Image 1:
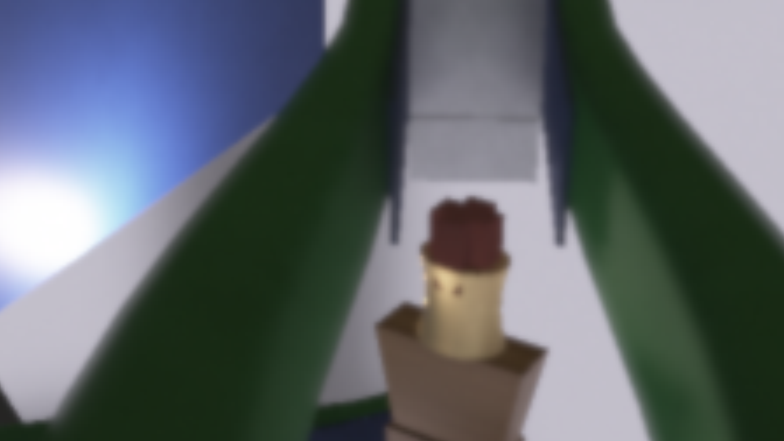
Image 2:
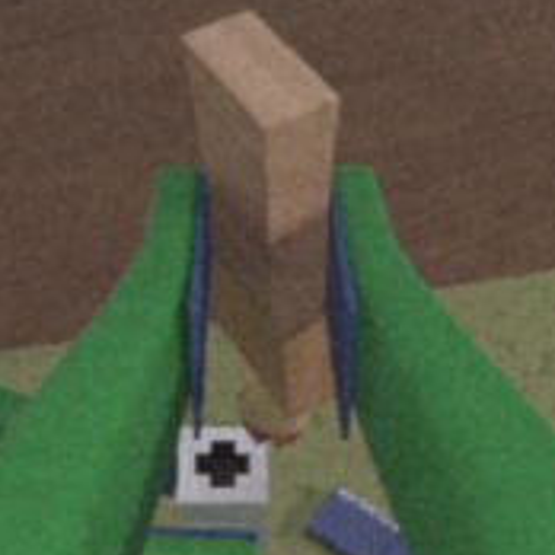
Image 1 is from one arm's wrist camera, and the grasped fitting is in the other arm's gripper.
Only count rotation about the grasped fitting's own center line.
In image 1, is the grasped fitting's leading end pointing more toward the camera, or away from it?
toward
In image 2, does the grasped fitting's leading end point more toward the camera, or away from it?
away
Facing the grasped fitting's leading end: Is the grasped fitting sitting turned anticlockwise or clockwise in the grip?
clockwise
